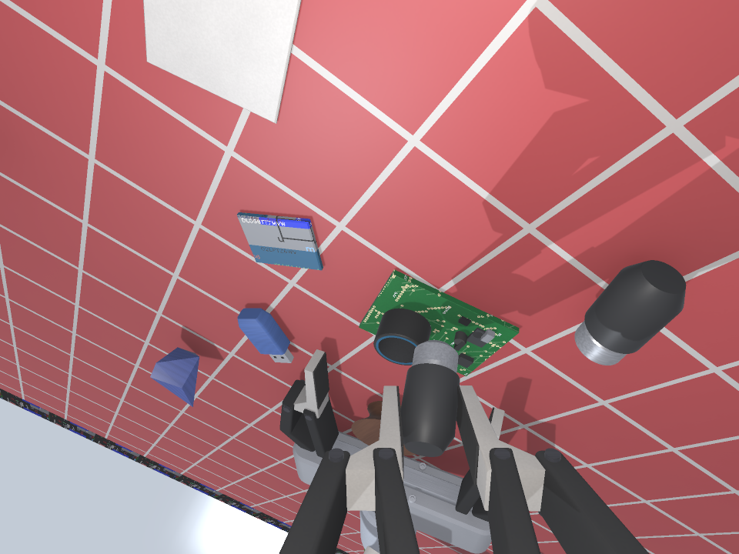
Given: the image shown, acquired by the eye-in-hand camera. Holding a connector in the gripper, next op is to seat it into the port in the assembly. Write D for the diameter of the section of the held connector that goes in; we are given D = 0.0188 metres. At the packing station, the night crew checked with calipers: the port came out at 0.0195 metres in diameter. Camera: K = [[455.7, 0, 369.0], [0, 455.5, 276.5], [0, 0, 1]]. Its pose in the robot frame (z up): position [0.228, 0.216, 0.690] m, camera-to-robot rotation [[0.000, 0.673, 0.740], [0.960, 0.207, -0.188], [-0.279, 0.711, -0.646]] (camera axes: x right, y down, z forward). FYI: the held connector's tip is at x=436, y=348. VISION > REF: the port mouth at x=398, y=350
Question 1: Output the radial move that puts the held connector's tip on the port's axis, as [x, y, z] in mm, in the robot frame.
[9.8, -16.7, 0.0]
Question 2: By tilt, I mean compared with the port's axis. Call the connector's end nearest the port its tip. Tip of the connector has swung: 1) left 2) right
1
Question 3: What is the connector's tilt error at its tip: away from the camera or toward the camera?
The tip is off by 2° toward the camera.
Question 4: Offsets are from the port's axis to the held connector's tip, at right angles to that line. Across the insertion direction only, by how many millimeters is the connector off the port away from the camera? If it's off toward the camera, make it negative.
-10.9 mm
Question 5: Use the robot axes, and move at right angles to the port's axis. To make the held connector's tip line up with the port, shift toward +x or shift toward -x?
+x
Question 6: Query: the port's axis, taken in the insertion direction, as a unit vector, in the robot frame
[0.00, 0.00, -1.00]
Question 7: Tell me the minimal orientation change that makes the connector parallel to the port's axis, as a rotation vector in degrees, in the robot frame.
[4, -2, 0]
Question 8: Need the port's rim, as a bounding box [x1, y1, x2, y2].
[378, 337, 419, 362]
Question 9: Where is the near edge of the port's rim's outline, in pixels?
x=401, y=338
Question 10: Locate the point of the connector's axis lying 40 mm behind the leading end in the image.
x=425, y=438
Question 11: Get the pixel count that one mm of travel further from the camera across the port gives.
1.2
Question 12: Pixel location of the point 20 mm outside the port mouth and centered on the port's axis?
x=387, y=388
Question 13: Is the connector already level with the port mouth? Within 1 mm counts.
Yes
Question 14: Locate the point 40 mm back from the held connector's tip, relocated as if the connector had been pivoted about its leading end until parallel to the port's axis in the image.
x=417, y=434
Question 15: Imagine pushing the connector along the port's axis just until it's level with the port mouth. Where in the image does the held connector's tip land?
x=437, y=347
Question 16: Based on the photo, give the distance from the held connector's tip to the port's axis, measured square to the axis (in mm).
19.4 mm
